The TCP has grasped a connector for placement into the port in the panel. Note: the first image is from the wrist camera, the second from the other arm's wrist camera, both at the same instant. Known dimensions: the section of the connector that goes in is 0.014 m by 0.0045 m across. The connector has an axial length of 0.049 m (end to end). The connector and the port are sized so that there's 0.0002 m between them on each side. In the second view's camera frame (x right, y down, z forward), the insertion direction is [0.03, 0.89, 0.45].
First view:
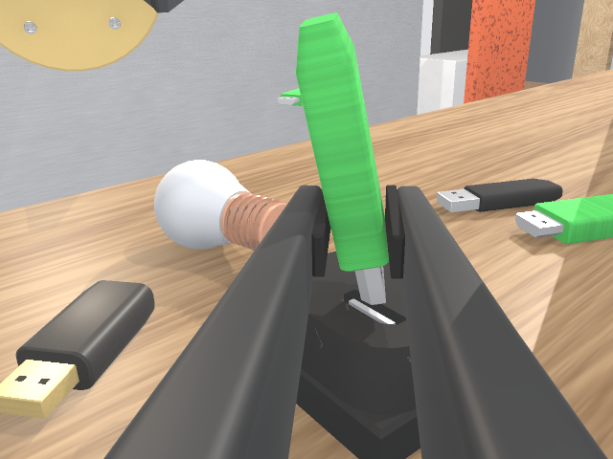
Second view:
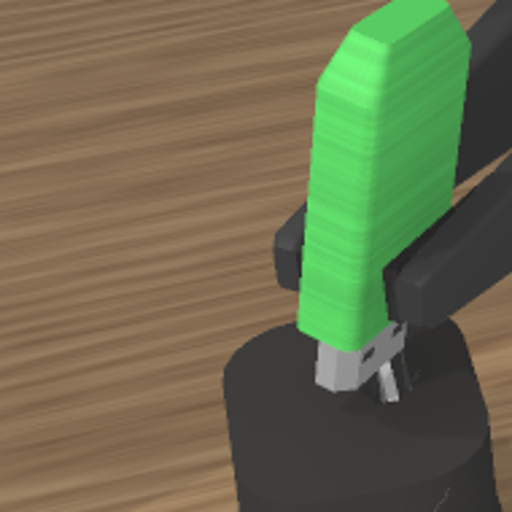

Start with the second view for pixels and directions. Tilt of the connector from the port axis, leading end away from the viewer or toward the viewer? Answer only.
away

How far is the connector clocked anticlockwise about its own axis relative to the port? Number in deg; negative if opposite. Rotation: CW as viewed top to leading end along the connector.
-43

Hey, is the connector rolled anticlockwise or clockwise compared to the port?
clockwise

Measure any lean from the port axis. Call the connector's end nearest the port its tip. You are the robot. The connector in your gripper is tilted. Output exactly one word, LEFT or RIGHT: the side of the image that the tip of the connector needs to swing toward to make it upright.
RIGHT

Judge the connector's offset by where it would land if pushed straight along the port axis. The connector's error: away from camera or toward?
Toward the camera.

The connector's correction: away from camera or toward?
Away from the camera.

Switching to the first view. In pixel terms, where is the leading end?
x=373, y=285

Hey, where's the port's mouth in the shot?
x=371, y=307

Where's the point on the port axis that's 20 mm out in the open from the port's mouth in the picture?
x=374, y=207

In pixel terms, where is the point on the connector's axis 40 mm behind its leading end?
x=330, y=76

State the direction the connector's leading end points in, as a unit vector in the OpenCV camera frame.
[0.22, 0.89, 0.41]

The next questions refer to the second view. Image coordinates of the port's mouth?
x=385, y=366

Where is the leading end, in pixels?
x=365, y=362

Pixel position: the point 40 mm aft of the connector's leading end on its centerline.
x=394, y=84

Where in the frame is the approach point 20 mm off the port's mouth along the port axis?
x=368, y=229

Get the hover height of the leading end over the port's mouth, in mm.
3 mm

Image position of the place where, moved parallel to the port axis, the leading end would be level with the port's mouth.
x=367, y=381

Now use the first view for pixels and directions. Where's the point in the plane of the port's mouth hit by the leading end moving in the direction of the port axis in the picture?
x=372, y=298
